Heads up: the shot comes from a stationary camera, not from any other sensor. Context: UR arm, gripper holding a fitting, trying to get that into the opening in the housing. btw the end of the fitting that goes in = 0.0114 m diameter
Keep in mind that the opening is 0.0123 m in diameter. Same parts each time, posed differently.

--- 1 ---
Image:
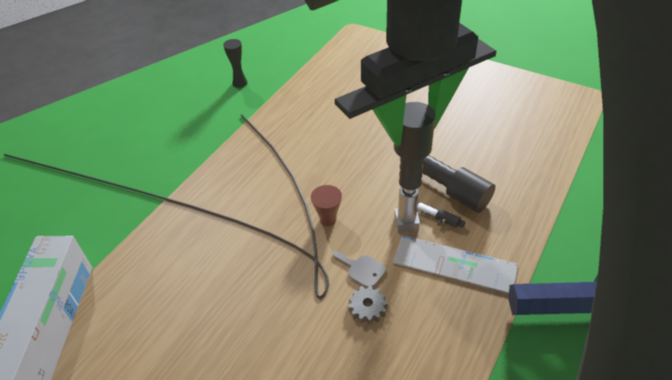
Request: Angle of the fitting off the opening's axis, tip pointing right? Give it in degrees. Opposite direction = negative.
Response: 0
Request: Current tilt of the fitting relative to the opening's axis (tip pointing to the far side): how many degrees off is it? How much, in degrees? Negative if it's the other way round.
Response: 0
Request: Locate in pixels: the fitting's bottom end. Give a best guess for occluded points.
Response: x=409, y=191
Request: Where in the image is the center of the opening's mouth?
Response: x=408, y=190
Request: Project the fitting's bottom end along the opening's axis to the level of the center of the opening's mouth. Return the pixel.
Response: x=409, y=192
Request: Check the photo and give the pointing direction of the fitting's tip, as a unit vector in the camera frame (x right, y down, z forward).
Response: [0.04, 0.69, 0.72]

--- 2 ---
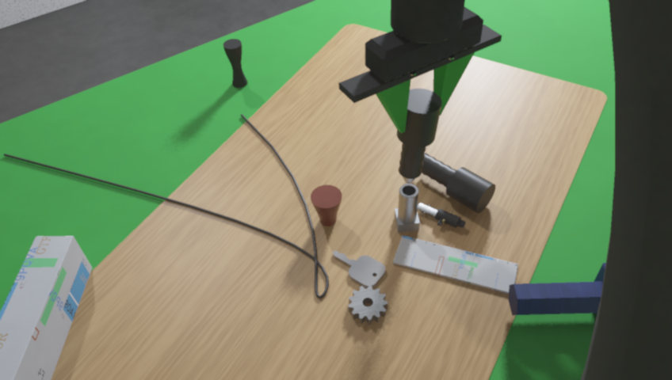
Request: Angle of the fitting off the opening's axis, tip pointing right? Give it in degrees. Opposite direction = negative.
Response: -4
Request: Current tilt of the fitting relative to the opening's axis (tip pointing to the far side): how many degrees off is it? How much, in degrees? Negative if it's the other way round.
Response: -1
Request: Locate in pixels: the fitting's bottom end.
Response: x=408, y=180
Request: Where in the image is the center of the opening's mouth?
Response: x=408, y=190
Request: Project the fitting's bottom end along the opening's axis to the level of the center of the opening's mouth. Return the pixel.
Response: x=407, y=188
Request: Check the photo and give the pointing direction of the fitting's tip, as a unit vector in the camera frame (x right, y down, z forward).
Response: [-0.02, 0.69, 0.72]

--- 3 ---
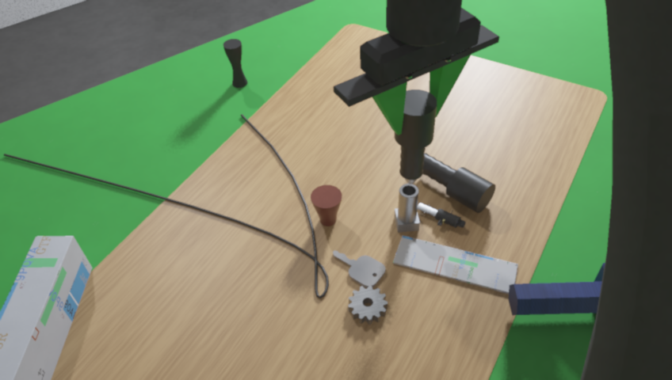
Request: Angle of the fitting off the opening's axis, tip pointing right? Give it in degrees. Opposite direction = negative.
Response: 0
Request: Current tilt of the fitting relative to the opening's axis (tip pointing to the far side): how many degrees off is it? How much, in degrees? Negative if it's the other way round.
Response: 1
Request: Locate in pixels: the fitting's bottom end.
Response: x=410, y=181
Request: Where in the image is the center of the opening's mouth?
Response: x=408, y=190
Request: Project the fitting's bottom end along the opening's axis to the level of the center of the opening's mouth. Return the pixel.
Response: x=409, y=192
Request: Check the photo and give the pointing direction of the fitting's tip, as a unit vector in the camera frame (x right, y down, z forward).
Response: [0.05, 0.68, 0.73]

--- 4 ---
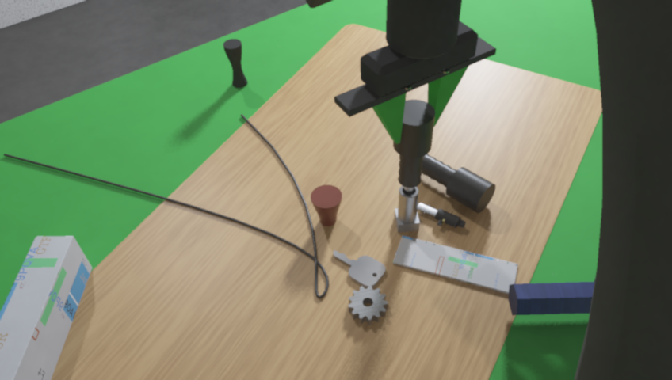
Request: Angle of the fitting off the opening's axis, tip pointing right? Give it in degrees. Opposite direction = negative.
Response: 0
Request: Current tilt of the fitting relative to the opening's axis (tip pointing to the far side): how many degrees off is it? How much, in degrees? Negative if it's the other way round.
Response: 0
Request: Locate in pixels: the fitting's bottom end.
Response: x=408, y=189
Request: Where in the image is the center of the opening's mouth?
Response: x=408, y=190
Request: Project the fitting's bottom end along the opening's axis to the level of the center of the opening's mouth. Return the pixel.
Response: x=408, y=190
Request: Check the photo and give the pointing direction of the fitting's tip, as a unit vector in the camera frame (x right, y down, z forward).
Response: [0.04, 0.68, 0.73]

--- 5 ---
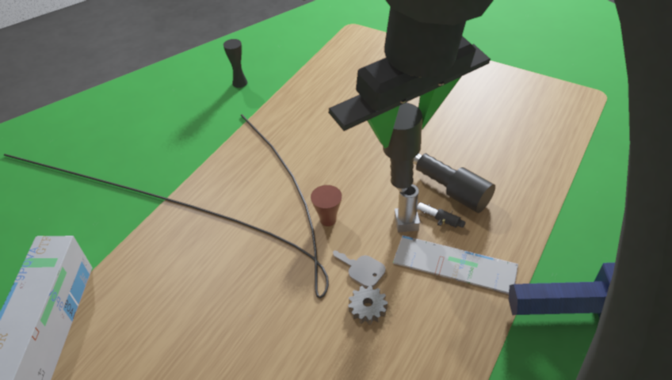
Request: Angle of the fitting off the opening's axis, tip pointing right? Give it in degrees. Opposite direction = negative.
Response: 2
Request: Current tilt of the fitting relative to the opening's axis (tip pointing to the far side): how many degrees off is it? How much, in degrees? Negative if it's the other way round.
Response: 3
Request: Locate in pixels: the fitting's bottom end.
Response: x=402, y=189
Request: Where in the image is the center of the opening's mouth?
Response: x=408, y=190
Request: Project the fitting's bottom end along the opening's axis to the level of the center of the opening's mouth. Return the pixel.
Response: x=401, y=190
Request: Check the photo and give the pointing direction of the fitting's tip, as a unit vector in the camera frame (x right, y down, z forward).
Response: [0.09, 0.65, 0.75]

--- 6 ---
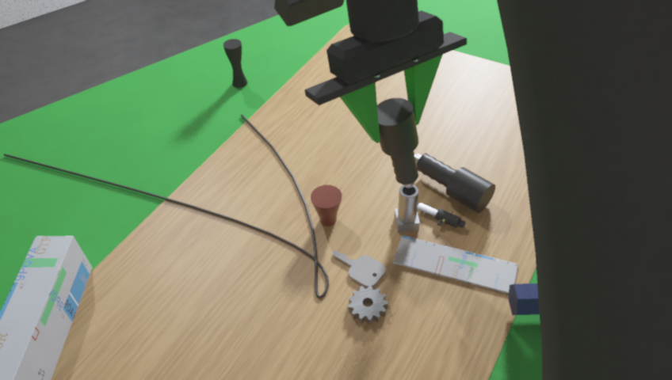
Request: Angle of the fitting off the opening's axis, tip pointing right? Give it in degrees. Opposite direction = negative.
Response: 11
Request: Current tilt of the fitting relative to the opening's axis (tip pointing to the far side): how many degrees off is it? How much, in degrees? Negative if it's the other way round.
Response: 3
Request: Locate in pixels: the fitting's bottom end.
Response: x=409, y=185
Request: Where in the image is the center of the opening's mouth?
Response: x=408, y=190
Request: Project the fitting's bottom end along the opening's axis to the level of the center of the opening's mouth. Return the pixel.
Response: x=408, y=190
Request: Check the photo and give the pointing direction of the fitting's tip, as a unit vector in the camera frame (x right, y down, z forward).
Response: [0.24, 0.65, 0.73]

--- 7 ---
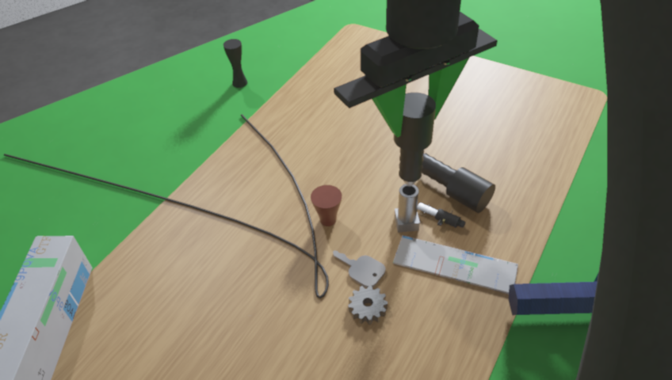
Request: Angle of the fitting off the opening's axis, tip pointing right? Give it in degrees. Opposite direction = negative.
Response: 0
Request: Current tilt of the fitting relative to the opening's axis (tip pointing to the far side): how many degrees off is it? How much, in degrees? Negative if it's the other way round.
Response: 0
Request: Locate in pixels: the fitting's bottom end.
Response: x=409, y=183
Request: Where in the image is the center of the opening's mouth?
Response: x=408, y=190
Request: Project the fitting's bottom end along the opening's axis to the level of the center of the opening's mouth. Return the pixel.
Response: x=408, y=190
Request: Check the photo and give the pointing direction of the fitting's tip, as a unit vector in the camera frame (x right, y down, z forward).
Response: [0.04, 0.69, 0.72]

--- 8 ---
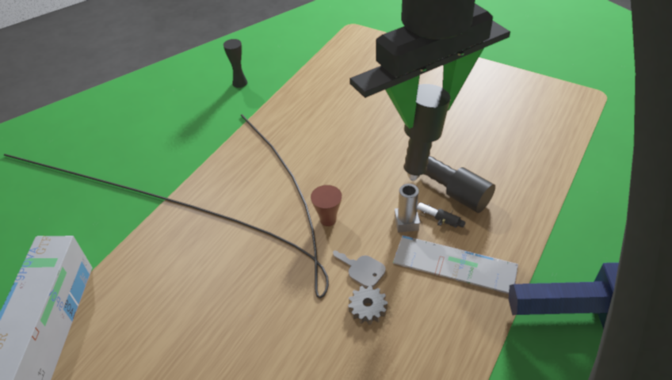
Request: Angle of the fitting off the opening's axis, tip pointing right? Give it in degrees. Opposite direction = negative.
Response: -6
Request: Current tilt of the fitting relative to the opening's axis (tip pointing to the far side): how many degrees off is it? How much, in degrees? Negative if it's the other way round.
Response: -4
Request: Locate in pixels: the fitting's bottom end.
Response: x=412, y=178
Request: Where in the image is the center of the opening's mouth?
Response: x=408, y=190
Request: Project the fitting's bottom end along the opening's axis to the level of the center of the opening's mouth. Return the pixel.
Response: x=412, y=187
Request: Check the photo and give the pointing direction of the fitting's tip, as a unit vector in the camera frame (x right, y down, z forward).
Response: [-0.06, 0.73, 0.68]
